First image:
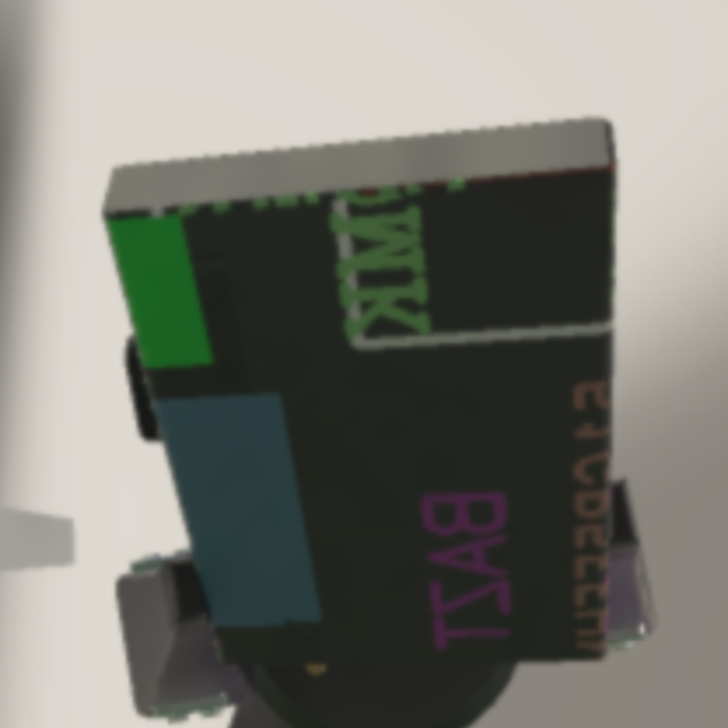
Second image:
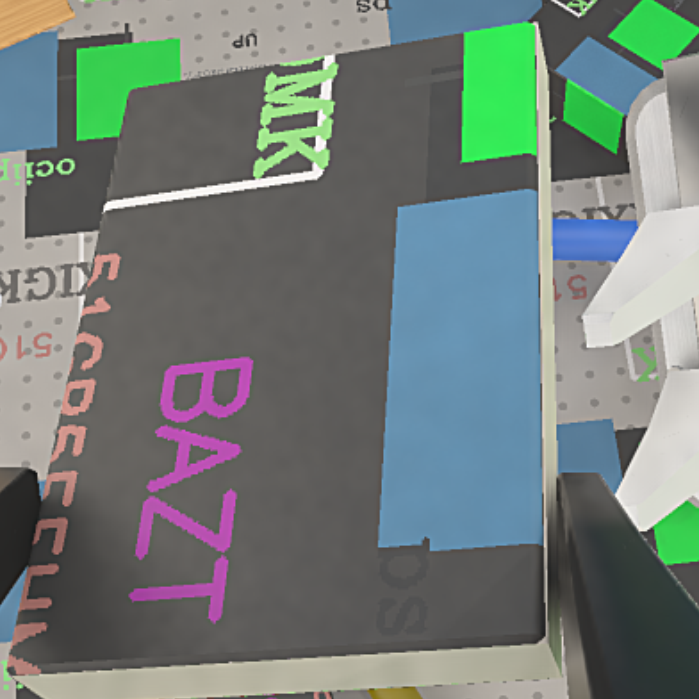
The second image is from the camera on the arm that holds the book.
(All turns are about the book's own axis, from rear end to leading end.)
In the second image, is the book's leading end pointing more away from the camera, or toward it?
away
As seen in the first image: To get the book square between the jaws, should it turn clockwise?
no
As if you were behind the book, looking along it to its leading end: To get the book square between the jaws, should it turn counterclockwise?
no
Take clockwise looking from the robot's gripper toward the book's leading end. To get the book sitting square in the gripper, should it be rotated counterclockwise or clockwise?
clockwise
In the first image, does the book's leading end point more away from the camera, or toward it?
toward
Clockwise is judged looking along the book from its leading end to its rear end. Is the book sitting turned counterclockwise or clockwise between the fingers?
clockwise
